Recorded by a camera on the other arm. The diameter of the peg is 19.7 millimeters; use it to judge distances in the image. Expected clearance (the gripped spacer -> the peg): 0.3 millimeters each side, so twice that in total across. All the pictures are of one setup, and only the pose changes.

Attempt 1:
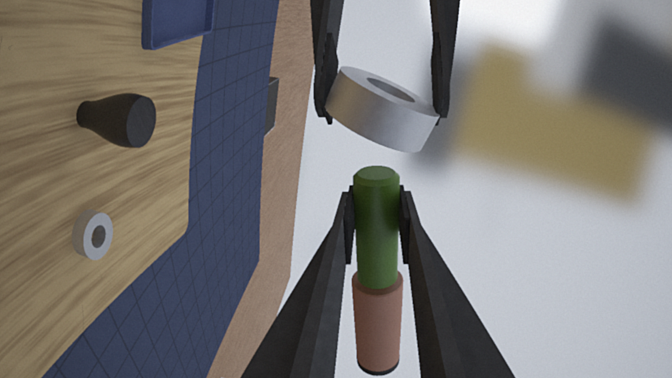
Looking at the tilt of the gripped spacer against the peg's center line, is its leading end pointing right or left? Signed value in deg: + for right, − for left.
-26

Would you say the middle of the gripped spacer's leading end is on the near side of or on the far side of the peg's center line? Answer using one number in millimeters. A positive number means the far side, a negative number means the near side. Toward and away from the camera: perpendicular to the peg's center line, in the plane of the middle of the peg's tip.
-2

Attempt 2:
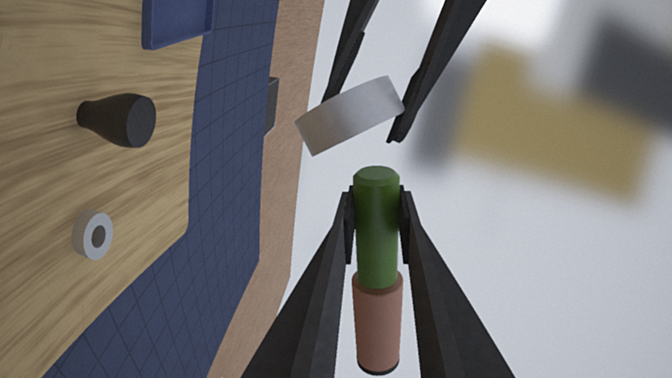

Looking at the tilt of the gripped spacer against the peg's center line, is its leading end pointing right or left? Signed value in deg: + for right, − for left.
25

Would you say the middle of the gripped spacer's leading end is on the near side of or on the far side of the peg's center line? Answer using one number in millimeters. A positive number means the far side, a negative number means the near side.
0

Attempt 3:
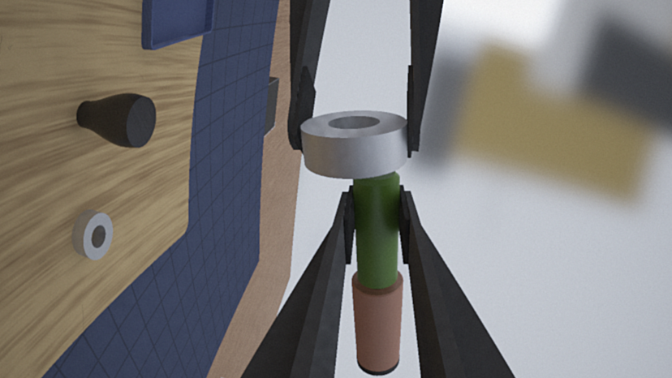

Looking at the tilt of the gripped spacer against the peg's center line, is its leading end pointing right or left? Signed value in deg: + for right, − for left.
1

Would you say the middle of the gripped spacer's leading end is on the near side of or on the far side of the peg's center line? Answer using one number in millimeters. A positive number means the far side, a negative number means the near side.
-1
